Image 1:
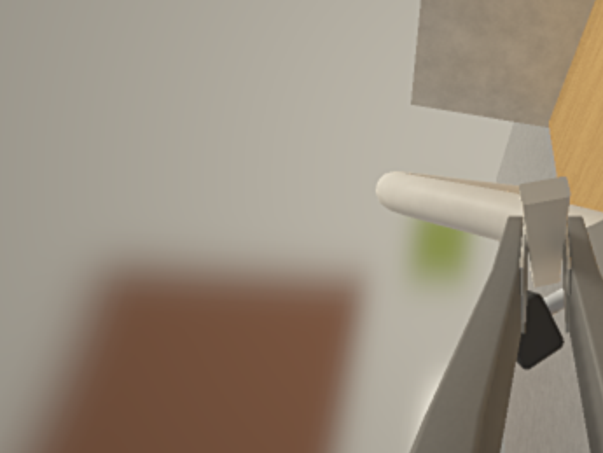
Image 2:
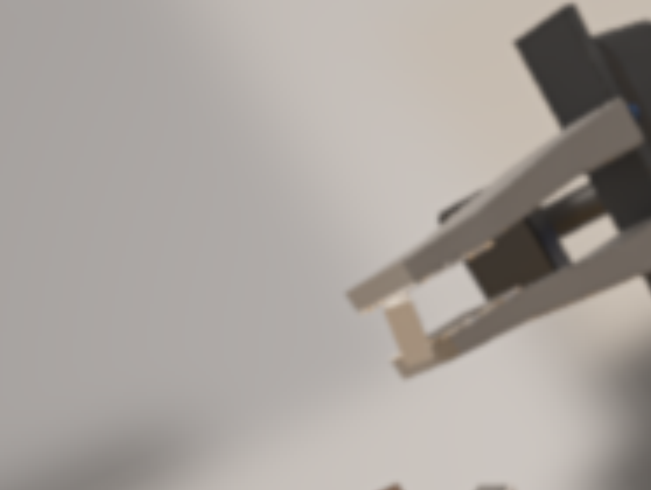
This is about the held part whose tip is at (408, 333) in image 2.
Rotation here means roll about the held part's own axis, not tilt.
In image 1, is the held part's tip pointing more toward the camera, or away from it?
Away
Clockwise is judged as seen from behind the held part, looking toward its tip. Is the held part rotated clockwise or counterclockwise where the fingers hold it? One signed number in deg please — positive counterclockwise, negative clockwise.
+11
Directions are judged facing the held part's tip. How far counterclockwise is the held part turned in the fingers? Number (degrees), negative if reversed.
-11
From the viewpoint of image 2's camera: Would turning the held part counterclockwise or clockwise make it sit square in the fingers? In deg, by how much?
Counterclockwise, 11°
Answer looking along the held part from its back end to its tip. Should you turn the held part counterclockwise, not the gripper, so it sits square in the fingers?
No
